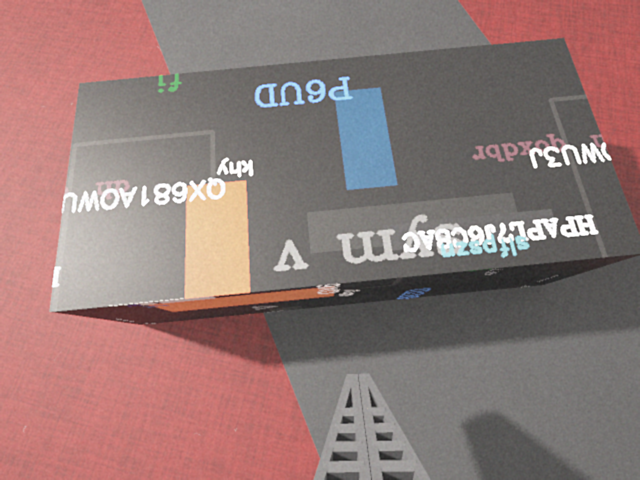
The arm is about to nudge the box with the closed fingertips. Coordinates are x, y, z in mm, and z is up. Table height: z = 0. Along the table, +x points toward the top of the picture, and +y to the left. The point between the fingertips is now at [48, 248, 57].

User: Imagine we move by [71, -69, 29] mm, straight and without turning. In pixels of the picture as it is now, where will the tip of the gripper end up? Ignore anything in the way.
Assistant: [570, 160]

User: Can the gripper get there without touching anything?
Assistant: Yes.

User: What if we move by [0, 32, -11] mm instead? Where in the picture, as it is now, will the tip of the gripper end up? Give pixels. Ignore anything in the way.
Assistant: [270, 382]

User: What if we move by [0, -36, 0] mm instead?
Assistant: [461, 385]

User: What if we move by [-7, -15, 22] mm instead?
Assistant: [415, 419]

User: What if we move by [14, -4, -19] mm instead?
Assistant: [361, 343]

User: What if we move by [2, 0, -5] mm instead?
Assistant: [356, 377]

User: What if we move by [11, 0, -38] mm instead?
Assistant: [350, 351]

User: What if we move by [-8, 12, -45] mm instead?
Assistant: [325, 395]
